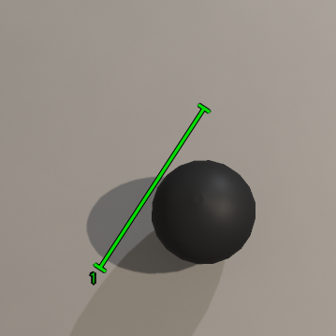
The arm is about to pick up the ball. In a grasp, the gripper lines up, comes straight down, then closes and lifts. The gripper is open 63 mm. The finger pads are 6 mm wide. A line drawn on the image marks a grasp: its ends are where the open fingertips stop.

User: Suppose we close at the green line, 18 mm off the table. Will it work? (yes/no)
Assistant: no
